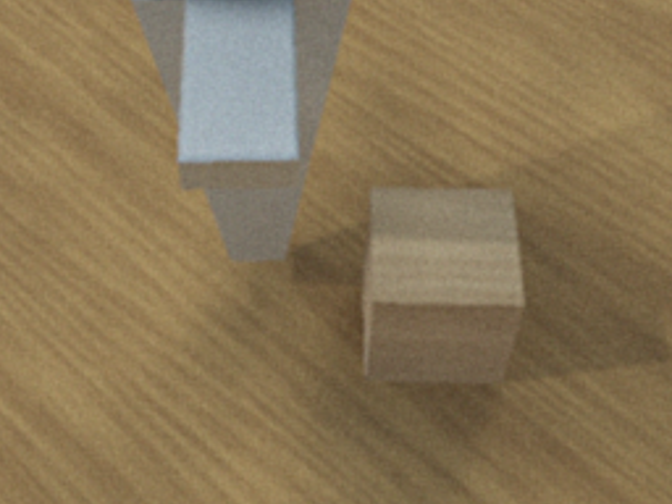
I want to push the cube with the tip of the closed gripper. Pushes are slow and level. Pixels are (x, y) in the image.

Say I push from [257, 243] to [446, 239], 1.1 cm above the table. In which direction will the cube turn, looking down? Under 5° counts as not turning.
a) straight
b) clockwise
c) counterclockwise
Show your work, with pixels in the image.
In the image, it goes mostly right.
The center of mass is at [437, 286]. Projected to the push's height, it's at [435, 296].
The push's line passes above the center of mass.
Pushing right, above the center of mass, turns it clockwise.
Answer: b
